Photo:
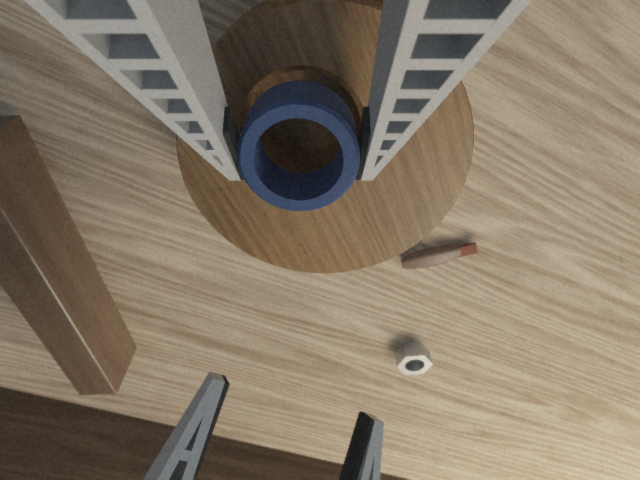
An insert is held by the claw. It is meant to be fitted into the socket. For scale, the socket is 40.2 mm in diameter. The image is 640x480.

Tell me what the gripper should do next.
It's lined up and straight, so guide it straight in.
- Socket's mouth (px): (303, 131)
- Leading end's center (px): (300, 137)
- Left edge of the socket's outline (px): (245, 126)
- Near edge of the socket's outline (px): (308, 72)
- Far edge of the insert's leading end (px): (296, 185)
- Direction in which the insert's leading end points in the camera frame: [0.00, -0.61, 0.79]
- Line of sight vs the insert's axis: 24°
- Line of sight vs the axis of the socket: 23°
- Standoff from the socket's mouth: 5.3 mm
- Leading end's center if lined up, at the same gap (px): (303, 138)
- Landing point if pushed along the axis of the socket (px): (301, 130)
